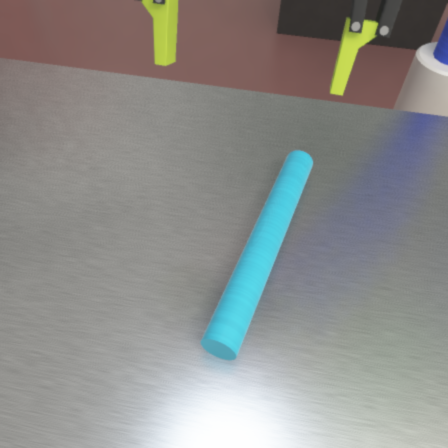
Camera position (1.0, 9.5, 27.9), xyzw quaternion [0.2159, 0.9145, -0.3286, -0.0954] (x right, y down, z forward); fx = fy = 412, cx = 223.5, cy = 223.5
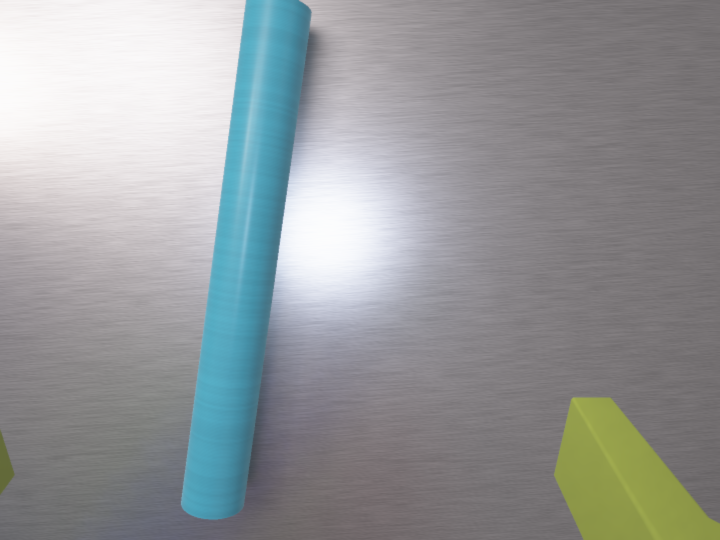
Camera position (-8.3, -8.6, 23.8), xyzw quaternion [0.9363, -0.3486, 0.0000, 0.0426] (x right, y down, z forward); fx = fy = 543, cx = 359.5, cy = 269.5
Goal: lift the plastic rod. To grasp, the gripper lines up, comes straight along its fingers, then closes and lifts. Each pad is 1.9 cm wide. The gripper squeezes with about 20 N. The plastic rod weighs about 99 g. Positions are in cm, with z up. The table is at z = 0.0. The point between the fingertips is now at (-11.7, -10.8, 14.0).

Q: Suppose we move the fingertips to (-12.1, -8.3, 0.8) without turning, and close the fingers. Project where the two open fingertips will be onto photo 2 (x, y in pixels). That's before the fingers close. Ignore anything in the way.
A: (148, 277) and (393, 280)

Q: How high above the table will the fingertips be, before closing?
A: 0.8 cm

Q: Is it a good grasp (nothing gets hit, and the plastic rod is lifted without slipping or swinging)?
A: Yes

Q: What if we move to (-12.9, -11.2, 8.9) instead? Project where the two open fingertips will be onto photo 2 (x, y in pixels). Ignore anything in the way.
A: (93, 404) and (465, 406)

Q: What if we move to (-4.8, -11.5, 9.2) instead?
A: (322, 219) and (701, 225)

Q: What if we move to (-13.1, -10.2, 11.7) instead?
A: (0, 417) and (457, 419)
